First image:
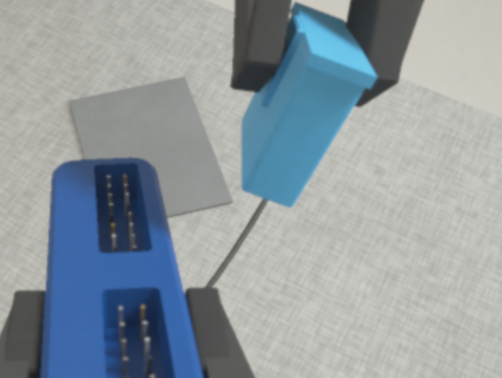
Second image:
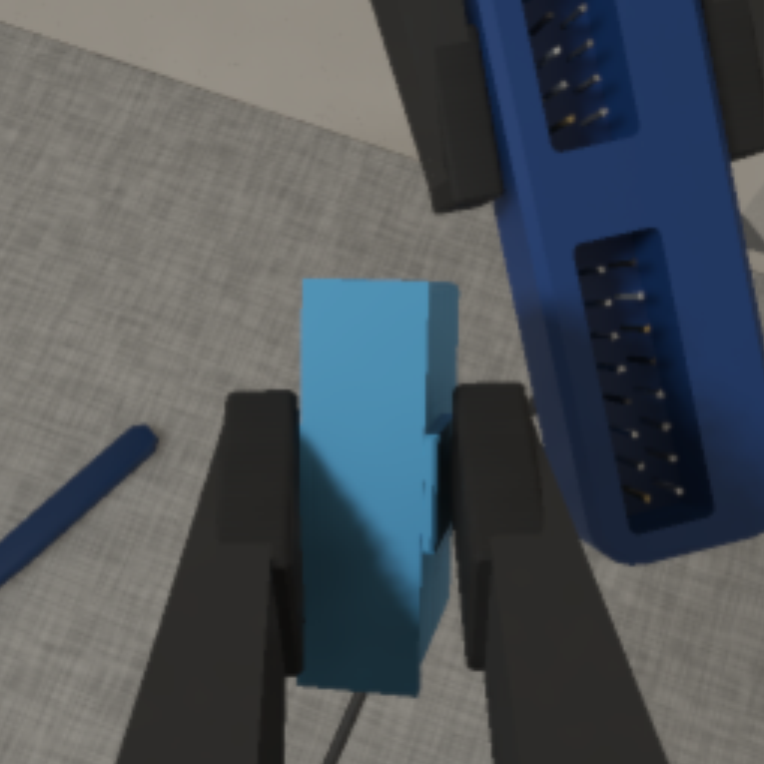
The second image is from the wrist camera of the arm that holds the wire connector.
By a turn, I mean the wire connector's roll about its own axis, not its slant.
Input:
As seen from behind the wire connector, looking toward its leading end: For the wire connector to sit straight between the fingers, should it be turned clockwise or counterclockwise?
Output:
Counterclockwise
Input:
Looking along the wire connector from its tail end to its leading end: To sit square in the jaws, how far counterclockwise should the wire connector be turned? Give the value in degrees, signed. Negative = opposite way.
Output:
3
